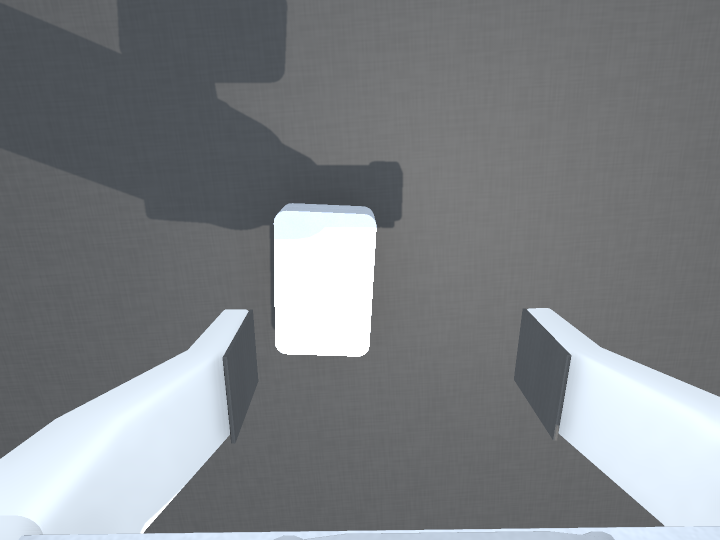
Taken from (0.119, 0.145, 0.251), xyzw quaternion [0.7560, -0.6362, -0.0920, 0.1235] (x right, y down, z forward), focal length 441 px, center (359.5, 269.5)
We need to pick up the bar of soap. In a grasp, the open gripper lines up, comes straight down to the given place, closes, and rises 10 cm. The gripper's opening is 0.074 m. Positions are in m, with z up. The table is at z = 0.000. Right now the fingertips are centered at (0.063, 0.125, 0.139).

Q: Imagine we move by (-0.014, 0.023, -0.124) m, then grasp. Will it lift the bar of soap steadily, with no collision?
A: Yes
